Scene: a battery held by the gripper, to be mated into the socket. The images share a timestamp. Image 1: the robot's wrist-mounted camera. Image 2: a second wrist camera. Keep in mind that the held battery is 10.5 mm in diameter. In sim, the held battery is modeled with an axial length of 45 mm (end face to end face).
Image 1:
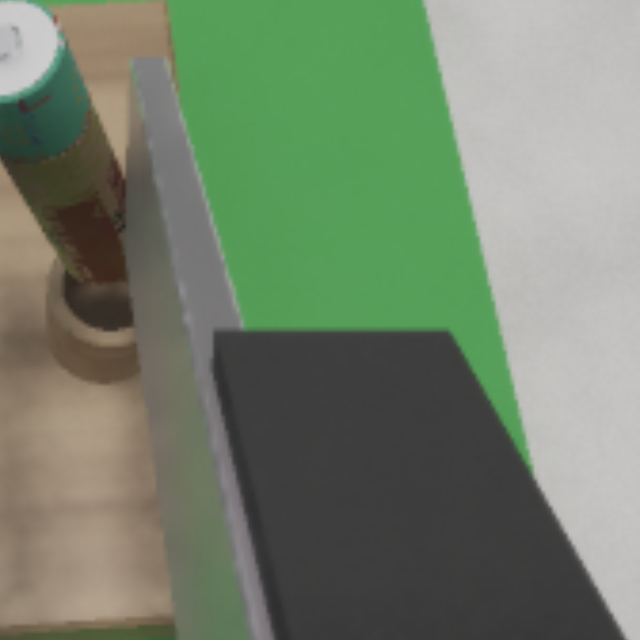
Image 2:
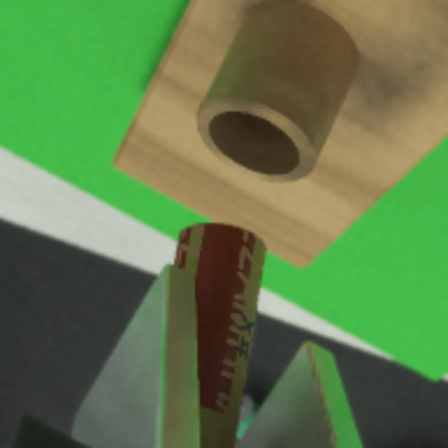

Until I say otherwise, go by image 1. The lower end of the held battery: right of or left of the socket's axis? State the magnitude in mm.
Left, 1.5 mm
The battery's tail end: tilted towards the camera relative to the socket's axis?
Yes
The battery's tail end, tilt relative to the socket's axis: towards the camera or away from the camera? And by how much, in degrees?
Towards, 3°
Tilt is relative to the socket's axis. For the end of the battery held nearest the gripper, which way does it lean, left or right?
left
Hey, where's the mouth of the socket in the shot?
(109, 286)
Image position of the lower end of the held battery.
(103, 243)
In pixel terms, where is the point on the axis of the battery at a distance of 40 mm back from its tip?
(15, 71)
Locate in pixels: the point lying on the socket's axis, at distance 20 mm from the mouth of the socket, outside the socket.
(120, 219)
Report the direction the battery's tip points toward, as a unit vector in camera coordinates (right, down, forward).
[0.24, 0.42, 0.88]
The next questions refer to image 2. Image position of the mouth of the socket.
(253, 144)
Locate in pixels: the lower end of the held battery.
(223, 240)
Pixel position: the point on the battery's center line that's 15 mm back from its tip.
(202, 359)
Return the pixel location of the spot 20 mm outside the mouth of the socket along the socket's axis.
(189, 281)
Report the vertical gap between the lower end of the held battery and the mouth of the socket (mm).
13.2 mm
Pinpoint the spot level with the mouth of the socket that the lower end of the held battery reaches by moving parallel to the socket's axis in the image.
(264, 150)
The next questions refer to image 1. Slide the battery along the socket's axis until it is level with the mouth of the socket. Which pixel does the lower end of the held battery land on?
(97, 286)
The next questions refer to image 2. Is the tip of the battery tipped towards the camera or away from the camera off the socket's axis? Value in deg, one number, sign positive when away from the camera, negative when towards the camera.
-2
